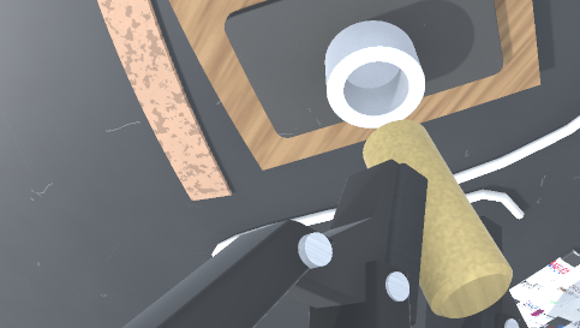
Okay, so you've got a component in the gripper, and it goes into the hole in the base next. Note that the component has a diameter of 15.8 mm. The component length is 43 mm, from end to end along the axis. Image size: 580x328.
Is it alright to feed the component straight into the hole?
Not yet. Tilt the component's back end 9 degrees left, pivoting on its tip. Shift the component 1.4 mm left and 5.8 mm farther from the camera. Then guide it straight in.
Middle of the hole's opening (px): (376, 89)
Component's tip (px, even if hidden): (394, 143)
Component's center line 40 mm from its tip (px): (469, 284)
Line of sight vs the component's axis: 45 degrees
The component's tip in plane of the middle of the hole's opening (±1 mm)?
No
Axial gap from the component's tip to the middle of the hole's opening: 29.6 mm
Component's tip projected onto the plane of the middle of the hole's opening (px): (377, 72)
